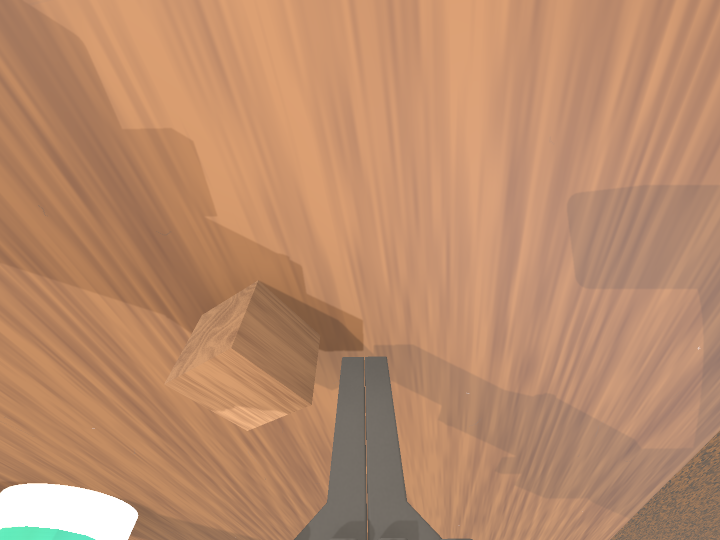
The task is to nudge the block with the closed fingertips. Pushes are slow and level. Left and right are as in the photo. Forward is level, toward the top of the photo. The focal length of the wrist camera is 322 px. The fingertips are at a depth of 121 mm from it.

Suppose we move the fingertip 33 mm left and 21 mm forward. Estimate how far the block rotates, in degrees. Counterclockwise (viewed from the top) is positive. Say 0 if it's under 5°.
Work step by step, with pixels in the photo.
The push goes from (364, 371) to (266, 333).
In the photo, it goes mostly left.
The center of mass is at (252, 356). Projected to the push's height, it's at (254, 352).
The push's line passes above the center of mass.
Pushing left, above the center of mass, turns it counterclockwise.
Answer: 32

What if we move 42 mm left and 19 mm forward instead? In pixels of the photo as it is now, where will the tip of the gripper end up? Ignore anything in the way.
(241, 337)

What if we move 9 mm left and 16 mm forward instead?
(338, 342)
